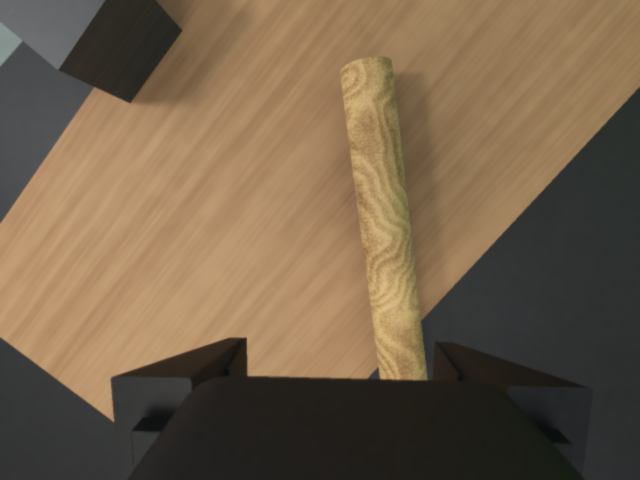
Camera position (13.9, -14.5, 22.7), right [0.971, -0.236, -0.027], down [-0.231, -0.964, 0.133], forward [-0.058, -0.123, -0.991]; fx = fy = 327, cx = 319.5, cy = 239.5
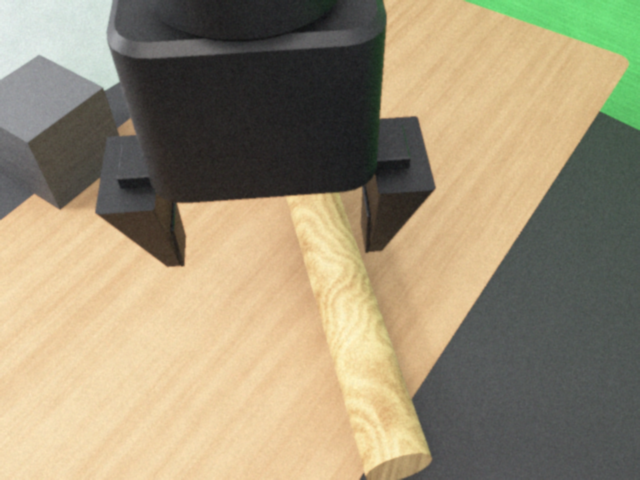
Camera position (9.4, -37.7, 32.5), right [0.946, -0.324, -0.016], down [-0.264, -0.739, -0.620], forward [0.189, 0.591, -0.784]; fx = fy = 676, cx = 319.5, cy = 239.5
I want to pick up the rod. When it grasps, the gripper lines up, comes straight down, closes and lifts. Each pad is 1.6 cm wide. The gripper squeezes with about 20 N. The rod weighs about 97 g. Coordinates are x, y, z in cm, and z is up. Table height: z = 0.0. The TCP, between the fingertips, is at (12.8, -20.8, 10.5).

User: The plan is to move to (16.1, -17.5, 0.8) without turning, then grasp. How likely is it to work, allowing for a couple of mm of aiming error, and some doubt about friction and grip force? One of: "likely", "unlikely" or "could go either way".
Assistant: likely

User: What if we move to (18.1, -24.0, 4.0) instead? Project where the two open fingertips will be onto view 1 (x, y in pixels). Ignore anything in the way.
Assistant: (373, 334) and (497, 337)

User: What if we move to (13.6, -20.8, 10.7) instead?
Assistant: (266, 354) and (455, 358)
